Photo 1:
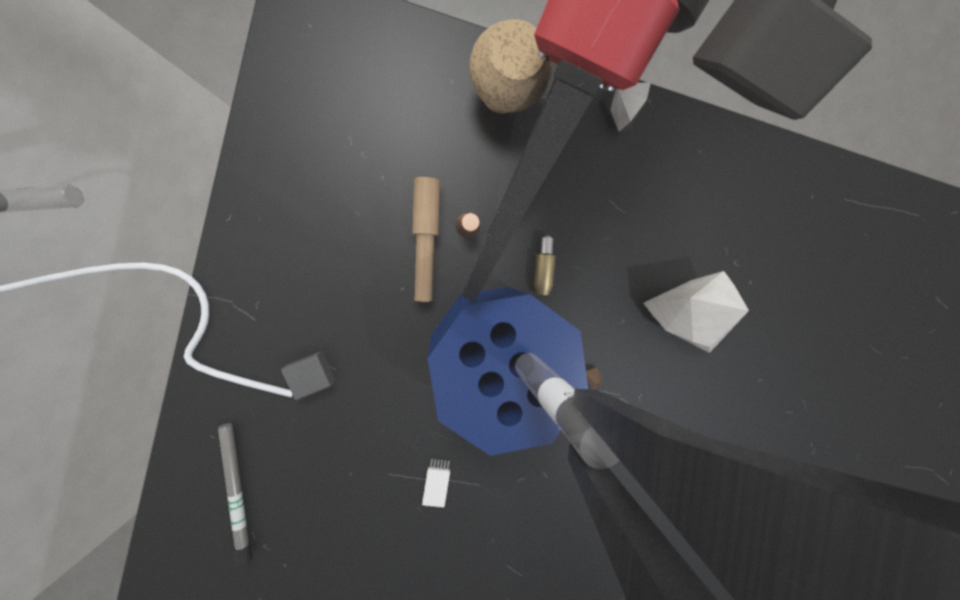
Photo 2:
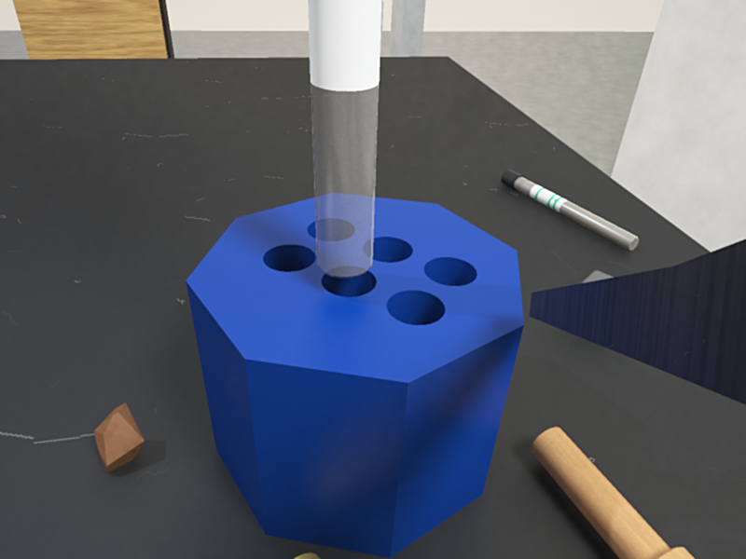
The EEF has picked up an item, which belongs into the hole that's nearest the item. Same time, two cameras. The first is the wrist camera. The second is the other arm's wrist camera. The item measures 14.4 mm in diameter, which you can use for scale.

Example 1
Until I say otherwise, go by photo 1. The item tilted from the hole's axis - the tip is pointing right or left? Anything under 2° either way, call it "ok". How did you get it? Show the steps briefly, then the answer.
Tip at (527, 365)
50 mm back along its center line: (557, 397)
If it were straight, that would be at (555, 397)
The difference has a component of 1.8 px right
At about 2.33 px/mm, that's 1.8 / 2.33 = 0.8 mm
Its tail end leans asin(0.8 / 50) = 1° that way, so its tip points left
=> ok
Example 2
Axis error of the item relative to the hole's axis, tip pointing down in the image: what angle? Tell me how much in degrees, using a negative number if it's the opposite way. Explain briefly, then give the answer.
Tip at (527, 365)
50 mm back along its center line: (557, 397)
If it were straight, that would be at (555, 397)
The difference has a component of 0.7 px up in the image
At about 2.33 px/mm, that's 0.7 / 2.33 = 0.3 mm
Its tail end leans asin(0.3 / 50) = 0° that way
=> 0
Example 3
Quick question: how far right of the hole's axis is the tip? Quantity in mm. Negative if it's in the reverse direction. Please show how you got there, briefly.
Tip at (527, 365), hole at (521, 365)
Gap along the axis ≈ 6.7 mm
Pushed straight in, it lands at (525, 362)
Its miss has a component of 3.4 px right
Scale that way ≈ 1.73 px/mm
Offset = 3.4 / 1.73 = 2.0 mm
=> 2.0
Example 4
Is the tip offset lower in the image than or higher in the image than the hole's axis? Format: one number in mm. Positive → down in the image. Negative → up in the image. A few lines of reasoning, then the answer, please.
Tip at (527, 365), hole at (521, 365)
Gap along the axis ≈ 6.7 mm
Pushed straight in, it lands at (525, 362)
Its miss has a component of 2.6 px up in the image
Scale that way ≈ 1.73 px/mm
Offset = 2.6 / 1.73 = 1.5 mm
=> -1.5
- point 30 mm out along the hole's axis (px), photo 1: (534, 381)
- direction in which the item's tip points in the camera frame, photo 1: [-0.11, -0.06, 0.99]
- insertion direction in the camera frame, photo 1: [-0.09, -0.07, 0.99]
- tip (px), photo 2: (344, 264)
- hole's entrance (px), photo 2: (349, 280)
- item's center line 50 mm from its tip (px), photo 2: (344, 64)
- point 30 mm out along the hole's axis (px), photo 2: (350, 177)
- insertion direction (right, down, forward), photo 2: [-0.04, 0.83, 0.56]
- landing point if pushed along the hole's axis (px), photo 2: (344, 285)
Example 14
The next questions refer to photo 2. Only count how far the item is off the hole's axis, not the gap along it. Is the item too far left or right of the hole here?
left
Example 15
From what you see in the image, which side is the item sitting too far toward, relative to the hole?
The left
